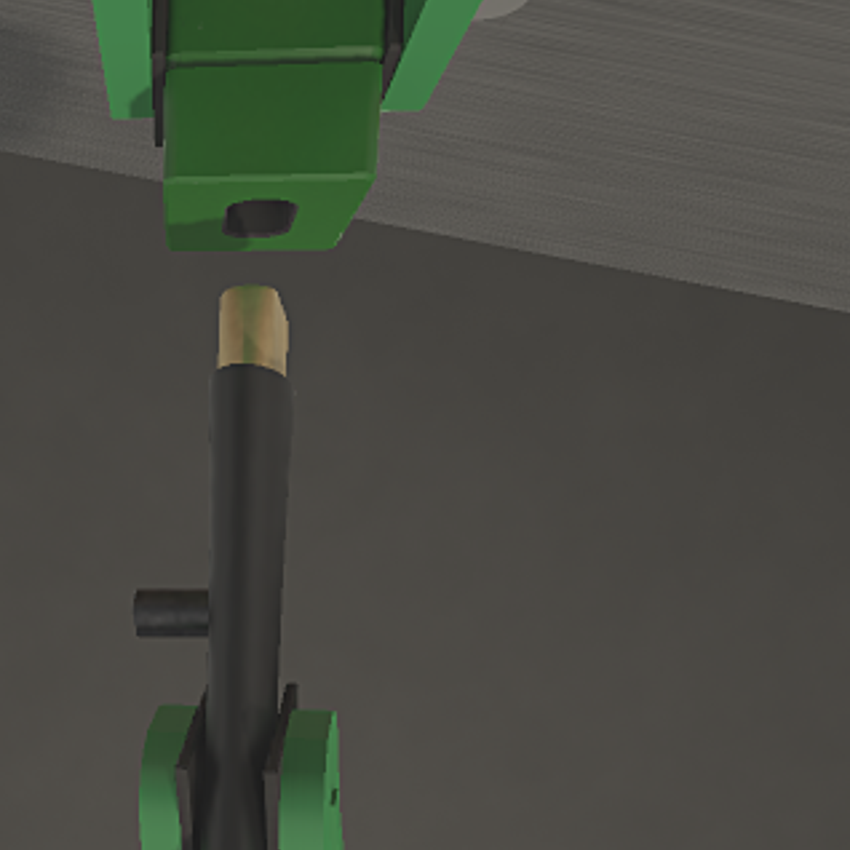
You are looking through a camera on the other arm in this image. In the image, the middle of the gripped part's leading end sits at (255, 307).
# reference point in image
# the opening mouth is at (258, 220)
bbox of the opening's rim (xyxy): [224, 200, 295, 237]
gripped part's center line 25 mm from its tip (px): (246, 564)
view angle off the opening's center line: 76 degrees
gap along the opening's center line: 8.0 mm
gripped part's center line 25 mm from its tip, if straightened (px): (244, 565)
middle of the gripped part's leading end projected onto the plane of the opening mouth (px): (258, 220)
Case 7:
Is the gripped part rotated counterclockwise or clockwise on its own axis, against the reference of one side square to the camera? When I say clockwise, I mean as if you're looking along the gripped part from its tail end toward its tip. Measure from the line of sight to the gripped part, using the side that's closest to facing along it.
counterclockwise
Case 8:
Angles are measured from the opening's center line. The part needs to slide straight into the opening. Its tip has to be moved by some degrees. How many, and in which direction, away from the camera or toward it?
9 degrees, toward the camera.
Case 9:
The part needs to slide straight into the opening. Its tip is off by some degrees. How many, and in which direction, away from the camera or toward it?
9 degrees, away from the camera.
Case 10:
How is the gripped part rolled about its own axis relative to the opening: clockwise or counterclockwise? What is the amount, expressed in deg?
13 degrees counterclockwise
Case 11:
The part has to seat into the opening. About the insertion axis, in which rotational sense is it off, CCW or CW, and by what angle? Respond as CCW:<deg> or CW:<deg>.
CCW:13
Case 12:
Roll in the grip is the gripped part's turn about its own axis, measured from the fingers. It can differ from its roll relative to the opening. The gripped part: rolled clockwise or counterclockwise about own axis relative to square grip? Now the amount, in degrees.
0 degrees
